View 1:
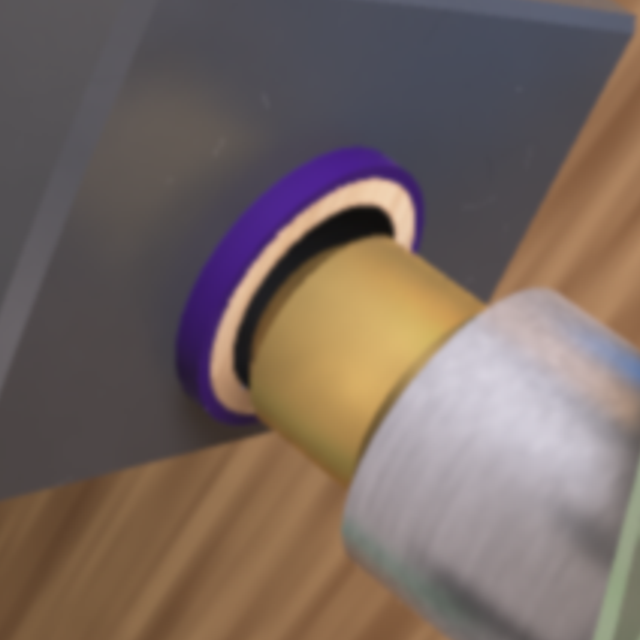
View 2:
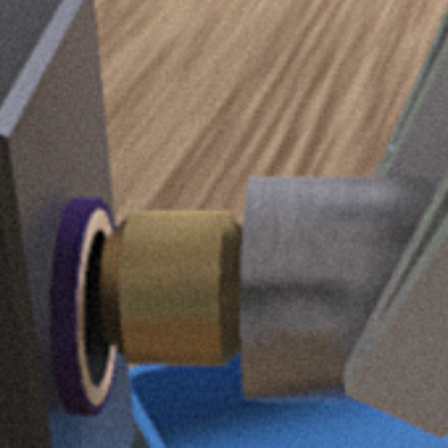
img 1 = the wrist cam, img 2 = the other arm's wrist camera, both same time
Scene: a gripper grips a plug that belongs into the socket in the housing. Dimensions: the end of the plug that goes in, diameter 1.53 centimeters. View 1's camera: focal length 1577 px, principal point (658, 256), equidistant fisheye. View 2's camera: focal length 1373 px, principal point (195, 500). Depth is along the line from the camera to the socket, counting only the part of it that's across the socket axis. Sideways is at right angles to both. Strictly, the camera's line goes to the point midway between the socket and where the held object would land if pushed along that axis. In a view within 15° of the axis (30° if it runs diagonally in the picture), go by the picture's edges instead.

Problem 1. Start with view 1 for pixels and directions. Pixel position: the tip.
(308, 314)

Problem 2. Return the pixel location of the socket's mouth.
(315, 299)

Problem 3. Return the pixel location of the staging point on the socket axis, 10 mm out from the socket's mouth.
(418, 382)

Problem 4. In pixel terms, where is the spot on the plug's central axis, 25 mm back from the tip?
(590, 529)

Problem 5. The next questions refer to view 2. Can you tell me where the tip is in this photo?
(110, 288)

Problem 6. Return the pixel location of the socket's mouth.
(99, 308)

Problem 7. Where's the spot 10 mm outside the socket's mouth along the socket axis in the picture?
(196, 311)

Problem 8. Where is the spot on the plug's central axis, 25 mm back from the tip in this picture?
(361, 291)

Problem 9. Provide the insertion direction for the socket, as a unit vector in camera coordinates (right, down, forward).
[-0.99, -0.05, 0.13]

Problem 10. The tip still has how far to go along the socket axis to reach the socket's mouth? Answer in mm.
1.4 mm

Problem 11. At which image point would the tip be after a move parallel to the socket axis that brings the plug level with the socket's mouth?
(96, 288)

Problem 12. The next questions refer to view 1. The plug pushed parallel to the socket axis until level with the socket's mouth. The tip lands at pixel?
(294, 303)

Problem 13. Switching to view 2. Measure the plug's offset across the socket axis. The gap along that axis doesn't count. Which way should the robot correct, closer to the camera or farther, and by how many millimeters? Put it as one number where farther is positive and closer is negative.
+1.3 mm

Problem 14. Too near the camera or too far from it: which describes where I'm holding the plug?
Too near the camera.

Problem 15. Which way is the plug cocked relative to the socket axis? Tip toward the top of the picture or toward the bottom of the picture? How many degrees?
Down, 1°

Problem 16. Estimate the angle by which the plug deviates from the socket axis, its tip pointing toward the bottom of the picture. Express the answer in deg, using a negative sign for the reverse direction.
1

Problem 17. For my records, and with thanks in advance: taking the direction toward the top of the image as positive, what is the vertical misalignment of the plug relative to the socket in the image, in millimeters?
+2.0 mm

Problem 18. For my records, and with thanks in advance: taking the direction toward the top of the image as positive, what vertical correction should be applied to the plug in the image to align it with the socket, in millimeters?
-2.0 mm

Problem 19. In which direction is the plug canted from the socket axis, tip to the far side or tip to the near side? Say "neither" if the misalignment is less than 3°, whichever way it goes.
neither

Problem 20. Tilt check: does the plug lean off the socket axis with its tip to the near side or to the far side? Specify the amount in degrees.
Near side, 1°
